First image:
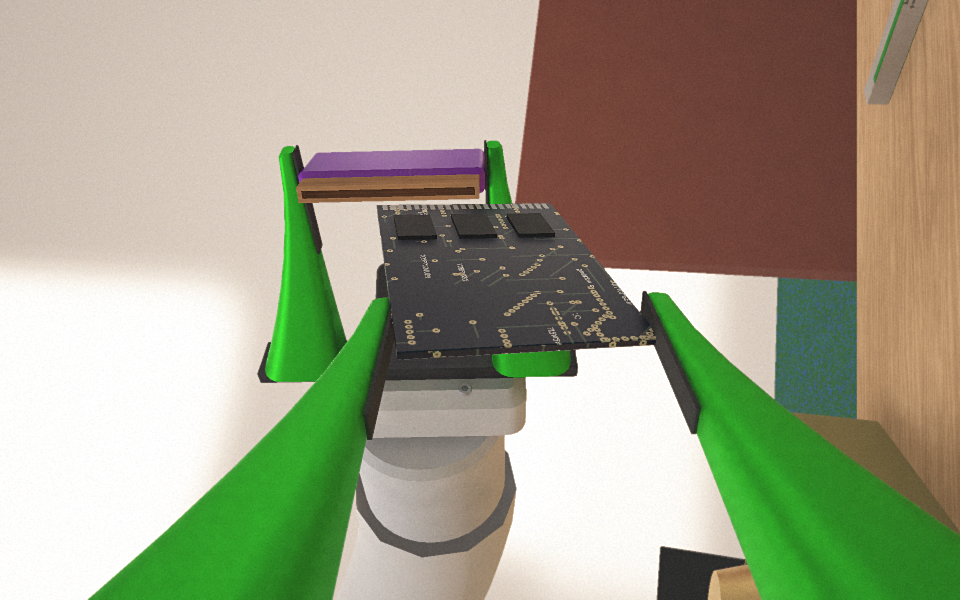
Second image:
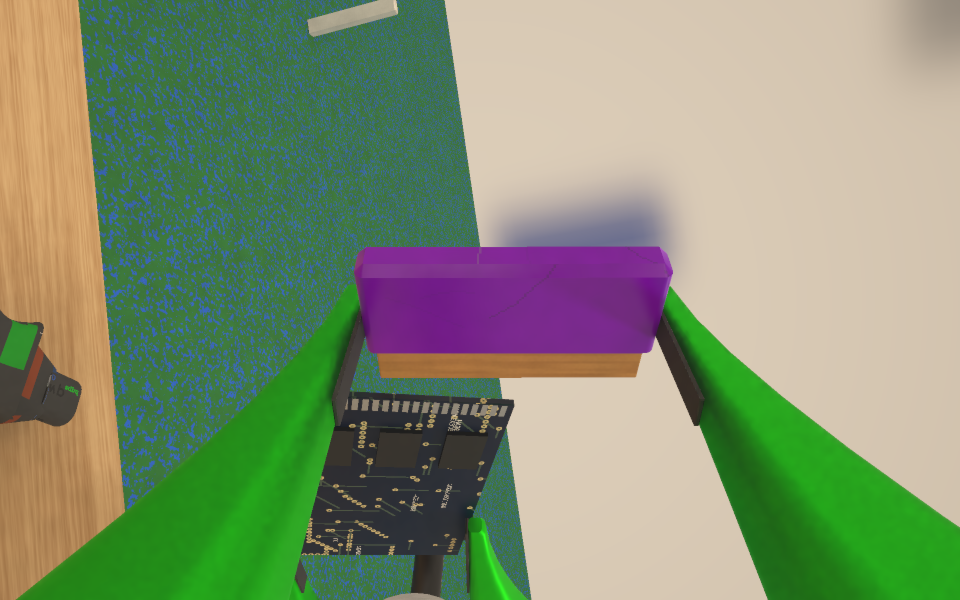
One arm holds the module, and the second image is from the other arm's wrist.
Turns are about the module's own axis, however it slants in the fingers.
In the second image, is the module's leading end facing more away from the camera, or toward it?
toward
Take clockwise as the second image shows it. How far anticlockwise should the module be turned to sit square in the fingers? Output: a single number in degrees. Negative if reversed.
-5
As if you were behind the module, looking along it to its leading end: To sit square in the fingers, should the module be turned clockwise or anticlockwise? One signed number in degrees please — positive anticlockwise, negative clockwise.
5
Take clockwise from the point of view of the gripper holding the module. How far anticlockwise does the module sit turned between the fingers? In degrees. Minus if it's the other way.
-5
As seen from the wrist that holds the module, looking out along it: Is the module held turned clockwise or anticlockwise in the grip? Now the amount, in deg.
5° clockwise
